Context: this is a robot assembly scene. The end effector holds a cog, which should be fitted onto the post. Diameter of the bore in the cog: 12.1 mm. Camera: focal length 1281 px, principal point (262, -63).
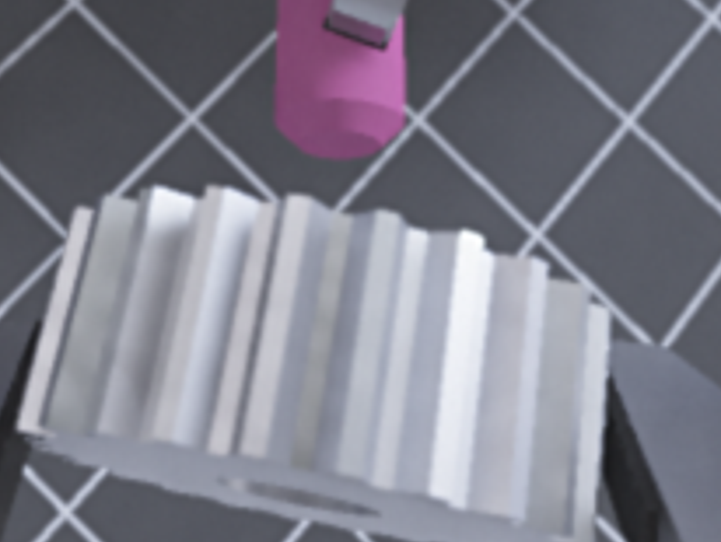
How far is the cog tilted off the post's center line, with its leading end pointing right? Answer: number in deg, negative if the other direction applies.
9.2
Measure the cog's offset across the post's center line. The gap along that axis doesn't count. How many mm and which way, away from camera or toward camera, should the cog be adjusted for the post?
4 mm away from the camera.
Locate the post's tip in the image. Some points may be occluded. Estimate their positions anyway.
(339, 145)
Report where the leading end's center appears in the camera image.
(333, 281)
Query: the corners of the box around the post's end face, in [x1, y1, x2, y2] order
[297, 130, 381, 158]
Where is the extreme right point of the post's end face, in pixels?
(381, 145)
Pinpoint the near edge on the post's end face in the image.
(339, 130)
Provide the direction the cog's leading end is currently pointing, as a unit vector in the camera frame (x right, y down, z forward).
[0.19, -0.87, 0.46]
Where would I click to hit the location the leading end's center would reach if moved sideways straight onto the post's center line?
(338, 294)
